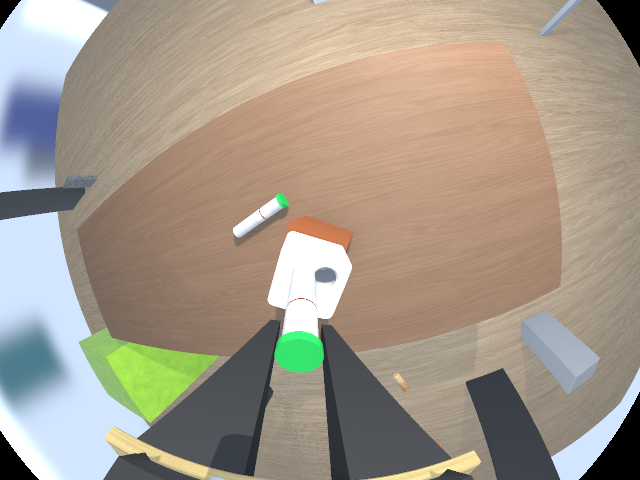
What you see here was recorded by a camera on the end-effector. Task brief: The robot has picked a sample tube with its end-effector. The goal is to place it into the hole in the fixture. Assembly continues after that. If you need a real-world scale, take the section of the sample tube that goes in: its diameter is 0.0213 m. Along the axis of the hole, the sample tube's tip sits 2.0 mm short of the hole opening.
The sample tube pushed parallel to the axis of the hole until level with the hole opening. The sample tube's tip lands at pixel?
[303, 272]
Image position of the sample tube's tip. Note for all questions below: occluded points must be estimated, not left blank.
[303, 273]
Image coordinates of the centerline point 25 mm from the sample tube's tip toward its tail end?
[302, 285]
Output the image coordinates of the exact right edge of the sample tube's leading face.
[313, 272]
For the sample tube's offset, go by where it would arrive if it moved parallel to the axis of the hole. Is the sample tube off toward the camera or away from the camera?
toward the camera
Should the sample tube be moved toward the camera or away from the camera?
away from the camera
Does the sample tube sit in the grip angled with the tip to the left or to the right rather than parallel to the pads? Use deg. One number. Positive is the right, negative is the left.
0
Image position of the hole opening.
[325, 279]
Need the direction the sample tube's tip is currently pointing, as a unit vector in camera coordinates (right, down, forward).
[0.00, -0.22, 0.97]
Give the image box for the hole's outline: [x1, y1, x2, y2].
[313, 268, 336, 289]
